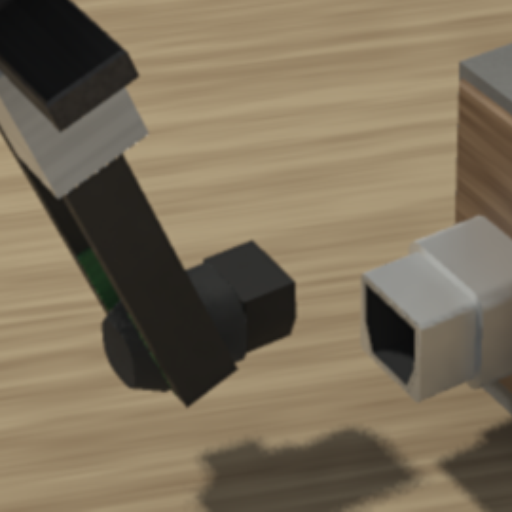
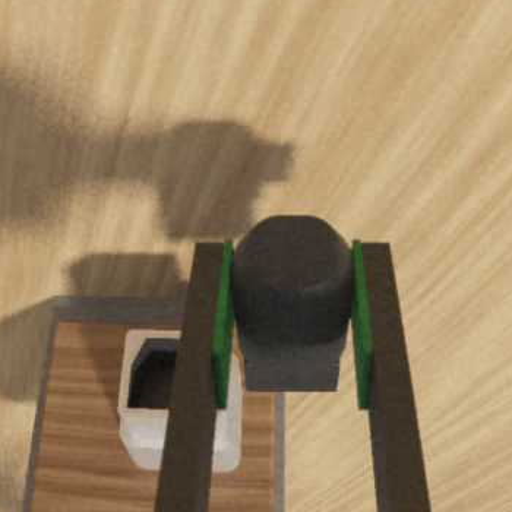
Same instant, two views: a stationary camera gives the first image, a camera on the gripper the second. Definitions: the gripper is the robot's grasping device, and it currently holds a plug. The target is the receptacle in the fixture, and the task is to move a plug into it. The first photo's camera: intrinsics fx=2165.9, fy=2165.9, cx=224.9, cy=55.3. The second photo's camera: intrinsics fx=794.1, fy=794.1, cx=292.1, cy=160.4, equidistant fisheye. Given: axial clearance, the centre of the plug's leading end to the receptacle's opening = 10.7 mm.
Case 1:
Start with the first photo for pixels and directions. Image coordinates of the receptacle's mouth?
(389, 337)

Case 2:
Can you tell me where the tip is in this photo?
(275, 290)

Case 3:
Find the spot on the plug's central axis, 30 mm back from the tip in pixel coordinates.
(135, 346)

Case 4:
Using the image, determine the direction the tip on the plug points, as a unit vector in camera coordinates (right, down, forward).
[0.86, -0.30, 0.41]

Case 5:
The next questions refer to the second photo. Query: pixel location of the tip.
(291, 355)

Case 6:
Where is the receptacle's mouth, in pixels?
(172, 373)

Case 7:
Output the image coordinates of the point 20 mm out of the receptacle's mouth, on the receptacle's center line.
(156, 325)

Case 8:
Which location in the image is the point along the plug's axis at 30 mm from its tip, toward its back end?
(292, 264)

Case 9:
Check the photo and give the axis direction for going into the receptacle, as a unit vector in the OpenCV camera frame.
[0.00, 0.63, 0.78]

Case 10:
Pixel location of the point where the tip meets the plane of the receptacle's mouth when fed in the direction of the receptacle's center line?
(291, 379)

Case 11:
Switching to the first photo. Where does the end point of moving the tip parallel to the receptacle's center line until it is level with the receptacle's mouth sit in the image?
(323, 271)

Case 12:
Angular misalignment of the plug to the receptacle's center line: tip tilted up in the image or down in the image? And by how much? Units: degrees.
up, 0.5 deg

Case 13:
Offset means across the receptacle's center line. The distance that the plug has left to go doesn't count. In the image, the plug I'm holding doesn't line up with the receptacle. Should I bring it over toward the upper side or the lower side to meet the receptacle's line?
lower

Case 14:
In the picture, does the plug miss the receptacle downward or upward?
It misses upward in the picture.

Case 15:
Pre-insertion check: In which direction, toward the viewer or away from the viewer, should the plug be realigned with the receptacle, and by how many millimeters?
Toward the viewer, 16 mm

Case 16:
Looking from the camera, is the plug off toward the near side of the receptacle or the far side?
Far side

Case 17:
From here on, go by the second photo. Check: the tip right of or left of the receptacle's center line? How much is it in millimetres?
right, 22 mm

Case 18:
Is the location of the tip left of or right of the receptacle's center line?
right
